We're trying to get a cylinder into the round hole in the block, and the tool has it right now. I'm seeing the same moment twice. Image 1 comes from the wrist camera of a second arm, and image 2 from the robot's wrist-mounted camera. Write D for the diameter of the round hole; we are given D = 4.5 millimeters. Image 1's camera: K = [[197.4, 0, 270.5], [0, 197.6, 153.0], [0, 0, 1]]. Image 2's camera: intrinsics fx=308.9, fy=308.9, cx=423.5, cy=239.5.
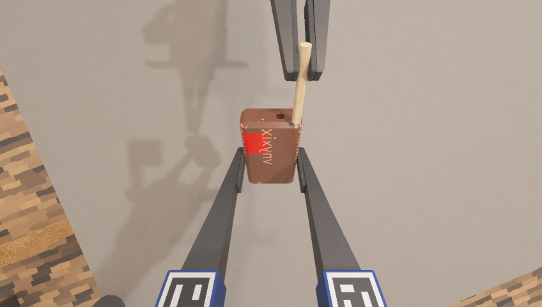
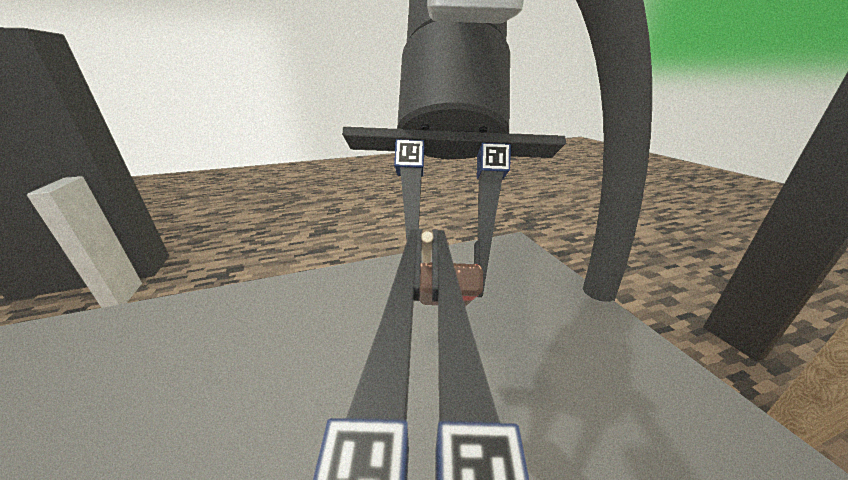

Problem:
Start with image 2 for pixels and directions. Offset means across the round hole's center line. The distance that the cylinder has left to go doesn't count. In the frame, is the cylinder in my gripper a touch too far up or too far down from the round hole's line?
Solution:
up
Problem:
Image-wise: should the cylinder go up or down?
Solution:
Down
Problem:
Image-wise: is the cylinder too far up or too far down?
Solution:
Too far up
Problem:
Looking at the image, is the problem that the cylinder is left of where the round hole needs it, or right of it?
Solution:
It's left of it.
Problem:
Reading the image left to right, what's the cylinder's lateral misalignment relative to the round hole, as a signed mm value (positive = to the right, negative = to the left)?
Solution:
-7.0 mm
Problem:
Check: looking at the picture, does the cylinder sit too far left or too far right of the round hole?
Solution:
Too far left
